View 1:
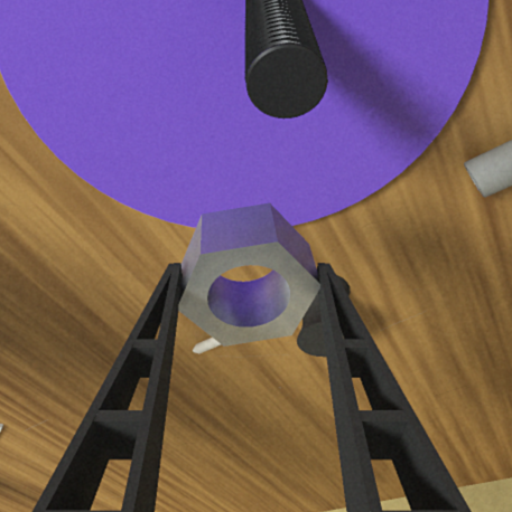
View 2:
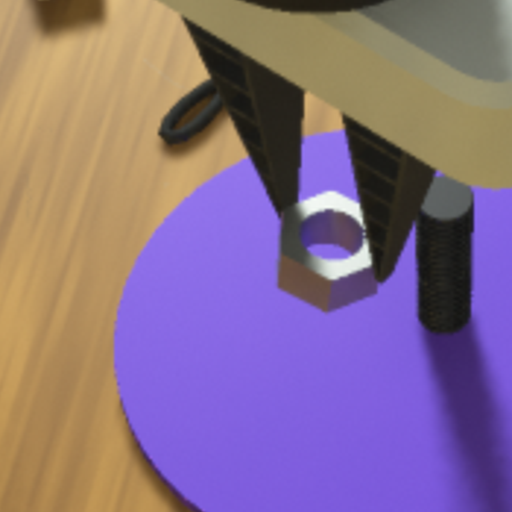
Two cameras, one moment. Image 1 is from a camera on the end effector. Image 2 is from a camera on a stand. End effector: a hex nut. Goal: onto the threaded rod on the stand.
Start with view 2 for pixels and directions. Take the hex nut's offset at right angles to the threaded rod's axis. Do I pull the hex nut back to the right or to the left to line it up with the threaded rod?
right

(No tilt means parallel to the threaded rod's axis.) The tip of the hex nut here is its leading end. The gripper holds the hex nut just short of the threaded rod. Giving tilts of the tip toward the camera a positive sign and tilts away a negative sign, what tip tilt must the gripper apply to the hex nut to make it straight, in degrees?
-4°

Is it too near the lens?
Yes

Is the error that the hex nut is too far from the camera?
No

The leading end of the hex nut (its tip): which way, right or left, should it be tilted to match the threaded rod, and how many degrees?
Right, 8°

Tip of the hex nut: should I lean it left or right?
Right.

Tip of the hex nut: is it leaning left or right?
Left.
